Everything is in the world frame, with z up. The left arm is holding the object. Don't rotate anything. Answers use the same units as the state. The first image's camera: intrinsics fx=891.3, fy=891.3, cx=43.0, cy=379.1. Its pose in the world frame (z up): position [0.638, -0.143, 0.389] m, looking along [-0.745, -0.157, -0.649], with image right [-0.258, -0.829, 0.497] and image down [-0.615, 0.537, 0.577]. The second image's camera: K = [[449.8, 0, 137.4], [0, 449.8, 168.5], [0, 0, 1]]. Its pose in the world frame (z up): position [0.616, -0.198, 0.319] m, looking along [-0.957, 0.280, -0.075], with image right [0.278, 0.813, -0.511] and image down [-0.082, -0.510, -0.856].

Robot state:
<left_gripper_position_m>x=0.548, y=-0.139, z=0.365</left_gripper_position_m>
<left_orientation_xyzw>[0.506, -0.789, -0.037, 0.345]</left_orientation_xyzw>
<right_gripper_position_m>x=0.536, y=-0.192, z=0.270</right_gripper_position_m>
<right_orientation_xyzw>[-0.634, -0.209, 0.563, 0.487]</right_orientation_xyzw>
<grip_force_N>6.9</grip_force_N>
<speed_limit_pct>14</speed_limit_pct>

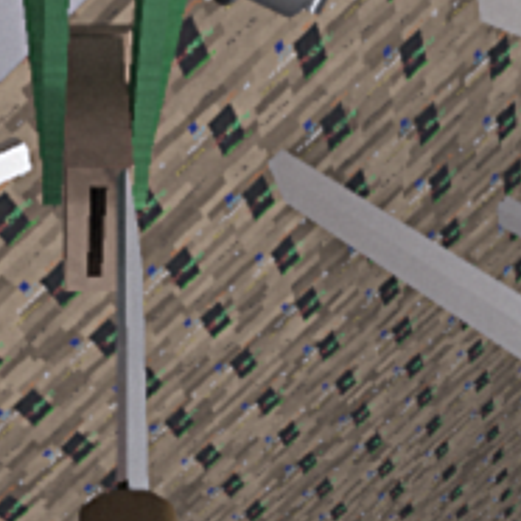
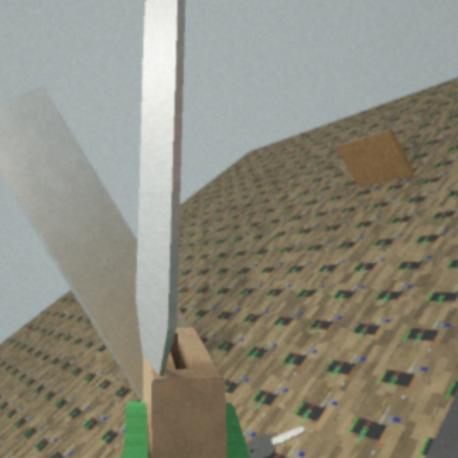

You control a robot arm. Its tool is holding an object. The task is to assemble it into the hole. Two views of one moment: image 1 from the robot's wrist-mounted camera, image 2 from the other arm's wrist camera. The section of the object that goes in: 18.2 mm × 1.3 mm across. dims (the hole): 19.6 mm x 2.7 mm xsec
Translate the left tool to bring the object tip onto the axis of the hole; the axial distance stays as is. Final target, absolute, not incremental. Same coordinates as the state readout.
x=0.540, y=-0.133, z=0.361
